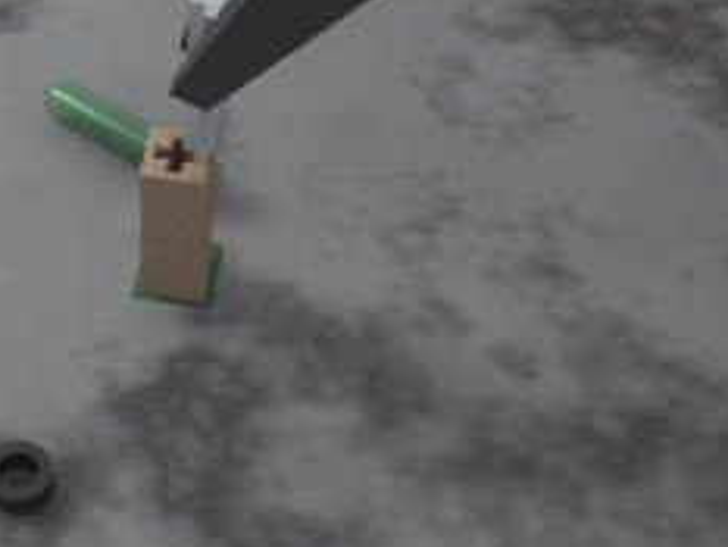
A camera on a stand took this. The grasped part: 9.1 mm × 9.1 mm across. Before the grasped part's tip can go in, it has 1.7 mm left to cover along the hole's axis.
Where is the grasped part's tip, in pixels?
(204, 146)
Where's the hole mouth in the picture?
(178, 154)
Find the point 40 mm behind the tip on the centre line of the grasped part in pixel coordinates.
(212, 31)
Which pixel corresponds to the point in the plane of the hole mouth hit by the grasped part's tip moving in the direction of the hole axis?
(204, 151)
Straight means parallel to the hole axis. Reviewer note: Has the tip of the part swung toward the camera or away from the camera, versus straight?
The tip has swung 7° away from the camera.
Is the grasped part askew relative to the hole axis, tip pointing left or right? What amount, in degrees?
left, 1°
